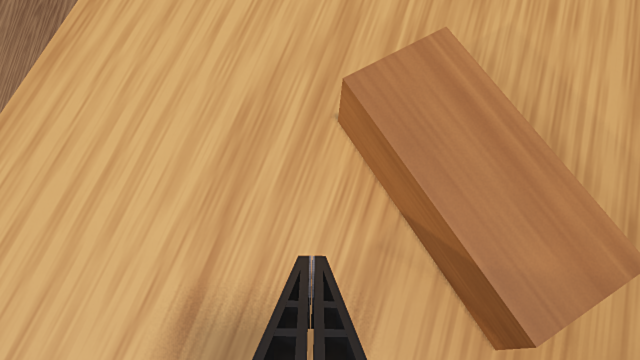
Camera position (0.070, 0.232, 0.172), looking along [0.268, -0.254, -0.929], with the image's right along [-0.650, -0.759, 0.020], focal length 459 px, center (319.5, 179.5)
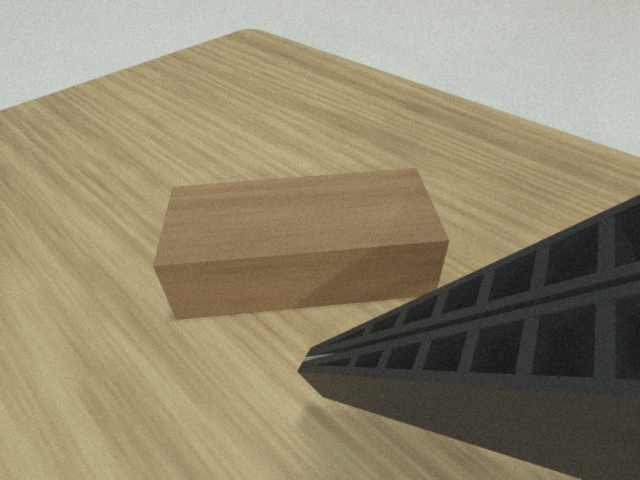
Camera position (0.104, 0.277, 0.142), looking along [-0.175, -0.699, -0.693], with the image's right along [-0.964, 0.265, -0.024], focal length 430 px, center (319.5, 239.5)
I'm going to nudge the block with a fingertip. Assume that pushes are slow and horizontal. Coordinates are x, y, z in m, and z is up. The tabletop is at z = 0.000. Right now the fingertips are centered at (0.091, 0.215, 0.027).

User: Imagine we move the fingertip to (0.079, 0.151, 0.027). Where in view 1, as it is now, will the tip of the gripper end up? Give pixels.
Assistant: (475, 174)

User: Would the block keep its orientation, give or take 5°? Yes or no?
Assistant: Yes

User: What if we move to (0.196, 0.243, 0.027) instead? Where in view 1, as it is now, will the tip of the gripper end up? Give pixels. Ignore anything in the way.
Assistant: (62, 98)

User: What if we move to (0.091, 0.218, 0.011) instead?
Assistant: (305, 284)
